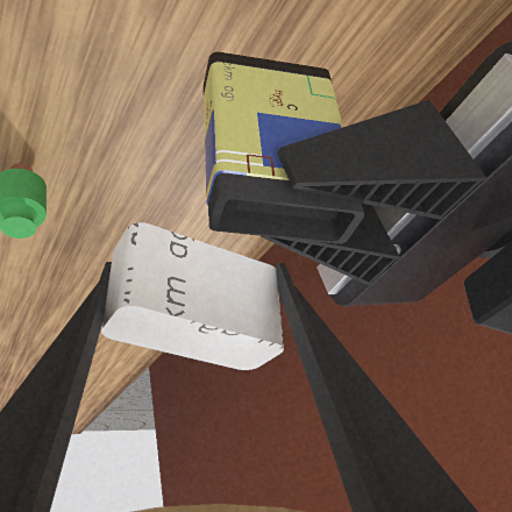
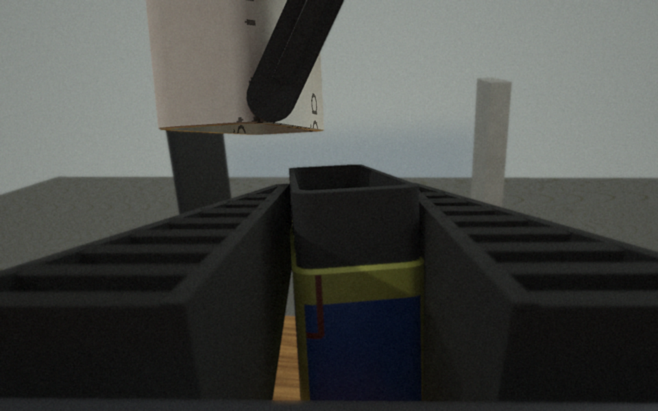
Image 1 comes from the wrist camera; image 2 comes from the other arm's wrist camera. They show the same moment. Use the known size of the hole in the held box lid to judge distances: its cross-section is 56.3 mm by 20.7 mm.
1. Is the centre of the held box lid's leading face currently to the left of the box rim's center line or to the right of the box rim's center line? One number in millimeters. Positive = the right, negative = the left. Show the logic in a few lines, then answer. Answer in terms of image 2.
Leading end at (258, 130), box rim at (336, 174)
Gap along the axis ≈ 10.2 mm
Pushed straight on, it lands at (260, 168)
Its miss has a component of 73.8 px to the left
Scale that way ≈ 4.19 px/mm
Offset = 73.8 / 4.19 = 17.6 mm
Answer: -17.6

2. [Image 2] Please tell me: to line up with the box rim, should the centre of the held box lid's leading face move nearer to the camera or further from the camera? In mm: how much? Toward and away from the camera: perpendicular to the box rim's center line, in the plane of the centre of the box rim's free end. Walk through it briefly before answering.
Image 2: leading end at (258, 130), box rim at (336, 174)
Image 1: leading end at (196, 262), box rim at (285, 221)
Let g be the gap along the axis, d the offset away from image 2's camera, and s the offset to the right in image 2
s ≈ -17.6 mm
In image 2 it looks 12.7 mm out along the axis: 1.0 g + 0.09 d + 0.01 s = 12.7
In image 1 it looks -34.7 mm across the axis (right is positive): -0.91 d + 0.42 s = -34.7
Solving: g = 10.2 mm, d = 30.0 mm
Answer: 30.0 mm nearer

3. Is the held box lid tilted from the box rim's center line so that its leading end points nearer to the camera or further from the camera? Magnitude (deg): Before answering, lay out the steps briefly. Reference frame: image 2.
Leading end at (258, 130)
30 mm back along its center line: (250, 13)
If it were straight, that would be at (249, 12)
The difference has a component of 1.1 px further from the camera
At about 1.15 px/mm, that's 1.1 / 1.15 = 1.0 mm
Its rear end leans asin(1.0 / 30) = 2° that way, so its leading end points nearer to the camera
Answer: 2 deg nearer

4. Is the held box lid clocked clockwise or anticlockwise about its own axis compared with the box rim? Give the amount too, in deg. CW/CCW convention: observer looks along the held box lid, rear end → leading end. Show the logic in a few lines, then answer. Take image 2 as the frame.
Across its leading end, its midline runs from (214, 133) to (303, 127)
Matched to the box rim, that would run from (209, 132) to (305, 128)
So it's rolled about 17° clockwise
Answer: 17 deg clockwise

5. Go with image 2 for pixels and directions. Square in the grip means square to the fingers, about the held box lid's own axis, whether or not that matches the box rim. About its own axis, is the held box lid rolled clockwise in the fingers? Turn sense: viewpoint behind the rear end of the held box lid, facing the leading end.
Yes
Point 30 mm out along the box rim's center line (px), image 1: (295, 290)
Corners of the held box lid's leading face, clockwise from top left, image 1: (133, 217), (282, 268), (247, 298), (109, 257)
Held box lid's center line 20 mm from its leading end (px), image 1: (195, 308)
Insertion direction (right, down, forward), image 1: [0.00, -0.84, 0.55]
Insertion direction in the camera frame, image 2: [0.05, 0.99, 0.16]
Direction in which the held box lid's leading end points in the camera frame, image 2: [0.05, 0.99, 0.13]
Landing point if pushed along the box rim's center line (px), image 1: (196, 241)

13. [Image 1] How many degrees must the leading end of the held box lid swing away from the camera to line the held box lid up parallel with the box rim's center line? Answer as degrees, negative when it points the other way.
-1
